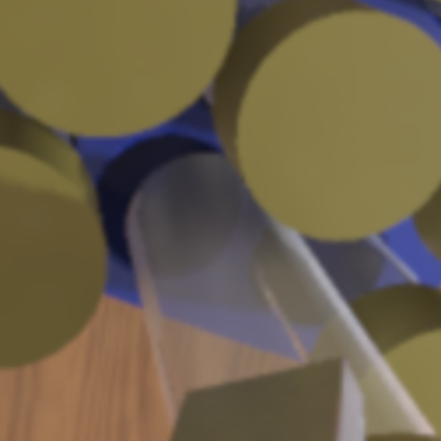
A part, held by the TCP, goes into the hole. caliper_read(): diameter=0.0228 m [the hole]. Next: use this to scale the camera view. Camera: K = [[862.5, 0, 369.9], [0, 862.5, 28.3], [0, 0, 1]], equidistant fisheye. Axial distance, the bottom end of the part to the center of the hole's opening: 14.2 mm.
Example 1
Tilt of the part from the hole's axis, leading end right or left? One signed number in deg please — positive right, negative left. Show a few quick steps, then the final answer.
Leading end at (201, 222)
30 mm back along its center line: (248, 334)
If it were straight, that would be at (257, 333)
The difference has a component of 7.9 px left
At about 9.57 px/mm, that's 7.9 / 9.57 = 0.8 mm
Its back end leans asin(0.8 / 30) = 2° that way, so its leading end points right
=> 2

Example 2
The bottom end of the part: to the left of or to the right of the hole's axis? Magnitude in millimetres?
3.4 mm right

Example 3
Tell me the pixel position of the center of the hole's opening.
(168, 207)

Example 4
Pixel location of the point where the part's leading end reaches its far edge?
(225, 276)

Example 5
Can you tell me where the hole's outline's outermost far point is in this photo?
(196, 268)

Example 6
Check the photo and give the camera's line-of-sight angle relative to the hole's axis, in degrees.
24

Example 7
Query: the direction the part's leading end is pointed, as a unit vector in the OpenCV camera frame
[-0.34, -0.19, 0.92]

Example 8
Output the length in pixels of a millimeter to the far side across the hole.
6.1

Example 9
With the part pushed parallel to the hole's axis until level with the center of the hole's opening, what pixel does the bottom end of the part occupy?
(183, 185)

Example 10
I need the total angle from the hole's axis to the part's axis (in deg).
2
